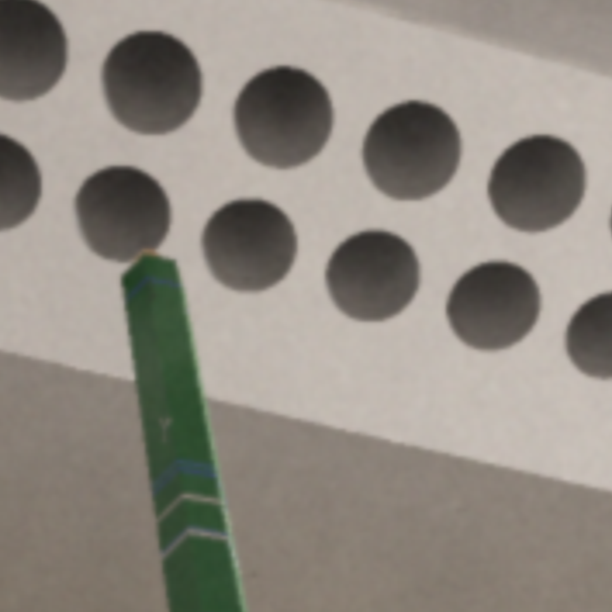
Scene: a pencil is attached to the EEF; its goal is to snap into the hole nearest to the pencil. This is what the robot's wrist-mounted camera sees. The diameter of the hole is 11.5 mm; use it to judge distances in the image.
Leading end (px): [147, 249]
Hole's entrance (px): [122, 214]
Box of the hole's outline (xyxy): [72, 165, 171, 262]
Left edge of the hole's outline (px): [72, 211]
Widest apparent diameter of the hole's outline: 99 px
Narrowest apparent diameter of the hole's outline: 95 px
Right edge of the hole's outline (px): [171, 217]
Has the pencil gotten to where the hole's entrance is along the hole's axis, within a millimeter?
No
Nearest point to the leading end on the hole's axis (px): [120, 262]
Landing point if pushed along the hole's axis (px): [147, 201]
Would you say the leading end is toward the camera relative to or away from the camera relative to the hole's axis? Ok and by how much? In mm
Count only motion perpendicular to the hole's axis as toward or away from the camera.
Toward, 2 mm
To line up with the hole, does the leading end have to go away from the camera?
Yes
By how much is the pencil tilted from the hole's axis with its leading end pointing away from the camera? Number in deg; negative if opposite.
0
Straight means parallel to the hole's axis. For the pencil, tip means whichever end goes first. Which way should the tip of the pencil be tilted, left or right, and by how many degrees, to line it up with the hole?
Right, 5 degrees
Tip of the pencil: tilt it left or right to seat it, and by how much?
Right by 5°
